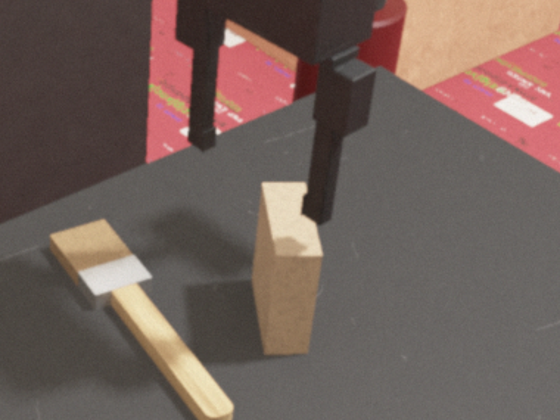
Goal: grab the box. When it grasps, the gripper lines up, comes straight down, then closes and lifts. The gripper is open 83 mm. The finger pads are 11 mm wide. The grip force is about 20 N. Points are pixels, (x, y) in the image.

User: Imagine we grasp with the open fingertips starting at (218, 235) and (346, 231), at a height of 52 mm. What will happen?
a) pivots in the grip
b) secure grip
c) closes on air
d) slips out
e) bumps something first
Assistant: b
